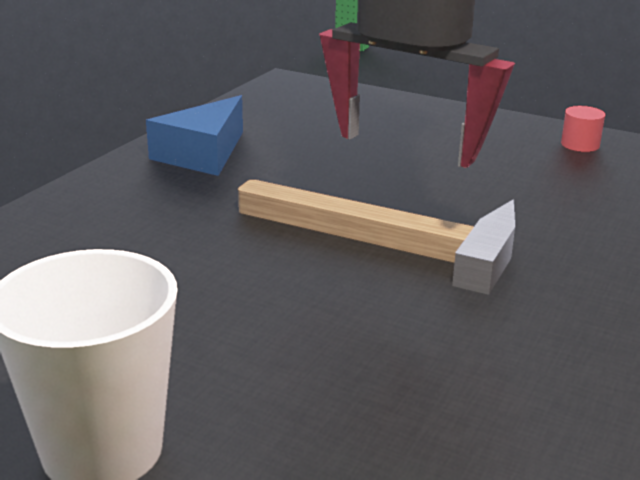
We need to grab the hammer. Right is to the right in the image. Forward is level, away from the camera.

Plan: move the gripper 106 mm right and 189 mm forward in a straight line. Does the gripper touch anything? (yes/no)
no
